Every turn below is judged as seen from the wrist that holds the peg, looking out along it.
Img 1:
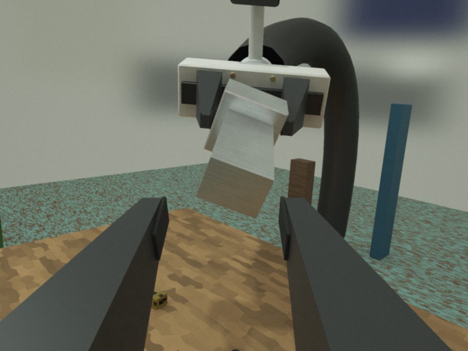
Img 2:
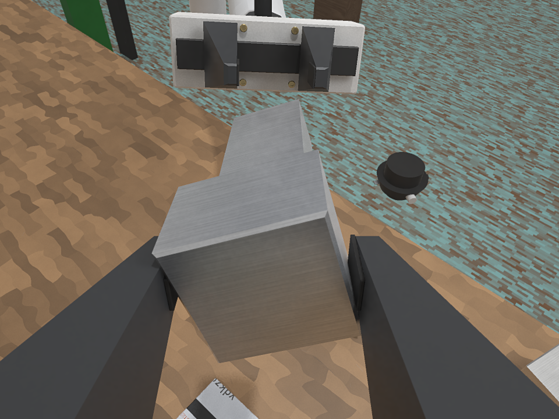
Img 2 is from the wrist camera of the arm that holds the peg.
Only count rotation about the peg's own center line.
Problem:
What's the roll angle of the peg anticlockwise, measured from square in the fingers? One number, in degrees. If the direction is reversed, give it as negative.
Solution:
17

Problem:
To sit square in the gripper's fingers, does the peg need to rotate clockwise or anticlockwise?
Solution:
clockwise

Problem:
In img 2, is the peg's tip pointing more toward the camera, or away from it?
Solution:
away
